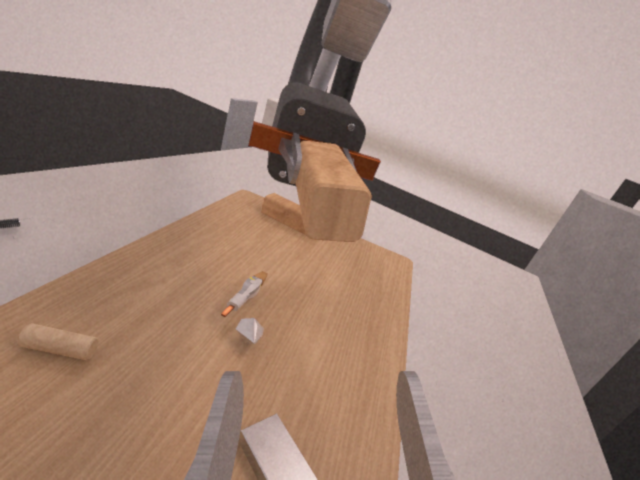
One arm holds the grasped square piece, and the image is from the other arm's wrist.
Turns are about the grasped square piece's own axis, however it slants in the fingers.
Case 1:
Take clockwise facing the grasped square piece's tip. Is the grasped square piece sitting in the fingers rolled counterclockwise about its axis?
Yes
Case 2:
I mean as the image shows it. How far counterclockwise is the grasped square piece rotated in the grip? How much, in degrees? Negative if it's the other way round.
10
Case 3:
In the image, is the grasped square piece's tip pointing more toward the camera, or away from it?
Toward
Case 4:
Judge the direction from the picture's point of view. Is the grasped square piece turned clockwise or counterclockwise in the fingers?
Counterclockwise
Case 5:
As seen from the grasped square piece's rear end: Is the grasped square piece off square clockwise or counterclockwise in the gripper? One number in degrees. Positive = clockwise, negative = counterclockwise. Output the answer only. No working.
10
